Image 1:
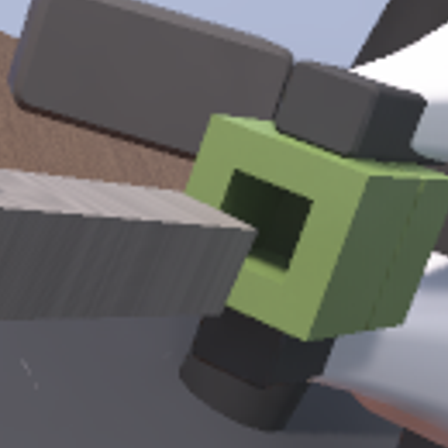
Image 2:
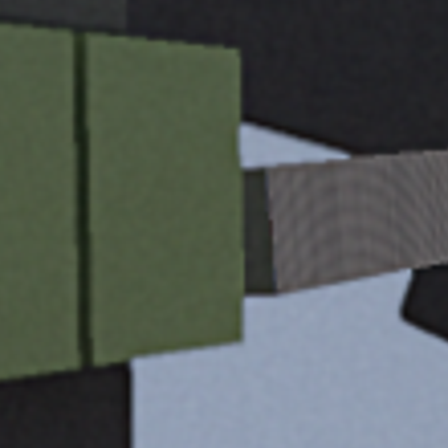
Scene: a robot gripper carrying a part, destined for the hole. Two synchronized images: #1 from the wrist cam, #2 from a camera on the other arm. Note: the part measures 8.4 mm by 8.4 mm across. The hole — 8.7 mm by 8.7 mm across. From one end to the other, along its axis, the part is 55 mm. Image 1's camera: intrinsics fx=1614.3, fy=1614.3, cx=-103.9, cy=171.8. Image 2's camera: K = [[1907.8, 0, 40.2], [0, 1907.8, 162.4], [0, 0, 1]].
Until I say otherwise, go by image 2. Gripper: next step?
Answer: Swing the part's back end 3° down in the image, pivoting on its leading end. Roll it 3° counterclockwise, as seen from its back end. Move the part 2 mm up in the image. Then guide it straight in.
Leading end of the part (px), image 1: (200, 252)
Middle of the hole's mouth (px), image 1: (258, 225)
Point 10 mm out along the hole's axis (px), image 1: (214, 226)
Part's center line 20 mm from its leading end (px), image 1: (99, 247)
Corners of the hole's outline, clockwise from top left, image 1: (234, 167), (314, 200), (282, 284), (204, 250)
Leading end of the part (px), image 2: (214, 234)
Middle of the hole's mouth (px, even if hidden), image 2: (119, 198)
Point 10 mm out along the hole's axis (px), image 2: (204, 196)
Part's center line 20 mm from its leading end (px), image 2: (351, 215)
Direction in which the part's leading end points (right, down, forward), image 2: [-0.58, 0.04, -0.82]
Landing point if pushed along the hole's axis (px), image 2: (116, 239)
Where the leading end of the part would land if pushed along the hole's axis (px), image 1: (252, 250)
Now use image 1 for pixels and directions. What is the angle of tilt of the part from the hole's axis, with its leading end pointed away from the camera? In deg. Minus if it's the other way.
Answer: 1
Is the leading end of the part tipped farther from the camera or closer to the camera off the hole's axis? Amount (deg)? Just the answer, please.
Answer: 1° farther
